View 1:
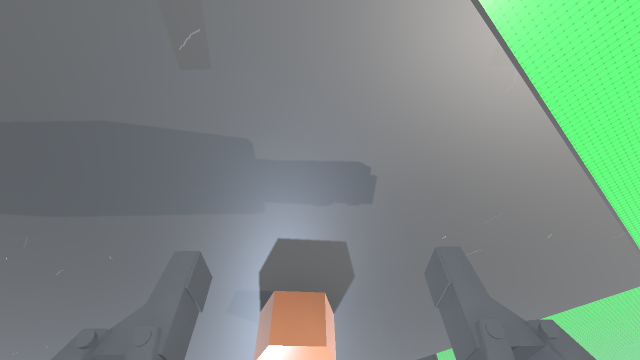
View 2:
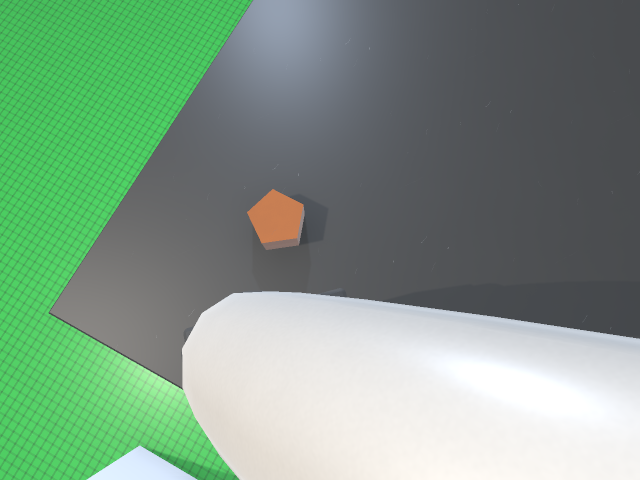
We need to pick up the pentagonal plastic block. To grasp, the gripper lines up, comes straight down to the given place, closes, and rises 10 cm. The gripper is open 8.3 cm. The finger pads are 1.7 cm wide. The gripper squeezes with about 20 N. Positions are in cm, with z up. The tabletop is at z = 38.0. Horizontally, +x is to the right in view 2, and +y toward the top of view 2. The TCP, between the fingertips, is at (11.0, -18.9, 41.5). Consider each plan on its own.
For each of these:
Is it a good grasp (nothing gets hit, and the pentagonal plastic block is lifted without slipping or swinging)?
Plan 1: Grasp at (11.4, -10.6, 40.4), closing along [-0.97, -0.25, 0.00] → No
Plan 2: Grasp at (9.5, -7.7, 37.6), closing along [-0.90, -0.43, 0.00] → No
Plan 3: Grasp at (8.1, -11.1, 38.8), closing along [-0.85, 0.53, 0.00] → No
